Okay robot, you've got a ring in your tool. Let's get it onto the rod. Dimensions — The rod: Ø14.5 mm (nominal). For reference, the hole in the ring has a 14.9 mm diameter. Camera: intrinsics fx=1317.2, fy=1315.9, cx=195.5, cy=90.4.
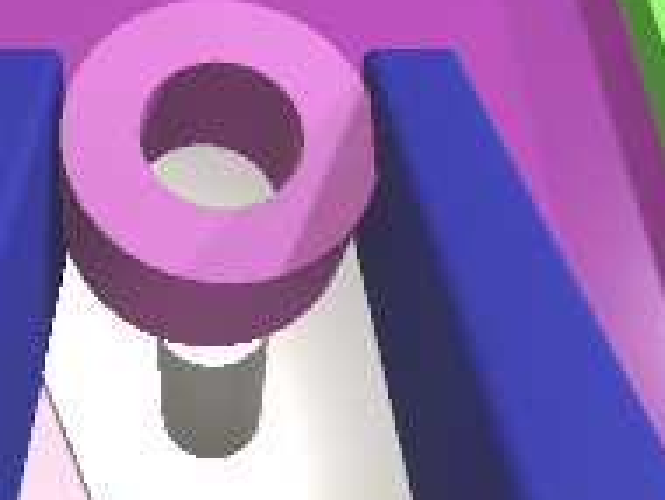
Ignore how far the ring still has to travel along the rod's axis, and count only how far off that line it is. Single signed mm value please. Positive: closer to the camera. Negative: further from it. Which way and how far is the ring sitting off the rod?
3.8
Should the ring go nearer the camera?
No
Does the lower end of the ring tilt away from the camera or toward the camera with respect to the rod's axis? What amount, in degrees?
Away, 3.7 degrees
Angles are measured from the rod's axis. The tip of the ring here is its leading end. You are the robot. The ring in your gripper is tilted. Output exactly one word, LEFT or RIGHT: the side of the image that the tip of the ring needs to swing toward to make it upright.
RIGHT
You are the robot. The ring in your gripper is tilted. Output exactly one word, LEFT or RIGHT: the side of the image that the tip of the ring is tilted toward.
LEFT
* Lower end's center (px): (205, 210)
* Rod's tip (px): (212, 309)
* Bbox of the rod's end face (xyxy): [153, 256, 271, 365]
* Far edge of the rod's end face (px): (212, 256)
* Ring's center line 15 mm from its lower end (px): (220, 141)
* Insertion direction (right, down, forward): [0.01, 0.55, 0.83]
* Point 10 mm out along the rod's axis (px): (212, 273)
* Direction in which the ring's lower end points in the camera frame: [-0.08, 0.50, 0.86]
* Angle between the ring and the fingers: 51.4 degrees
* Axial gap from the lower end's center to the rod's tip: 32.2 mm
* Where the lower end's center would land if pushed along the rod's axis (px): (205, 338)
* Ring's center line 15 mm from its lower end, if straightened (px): (205, 132)
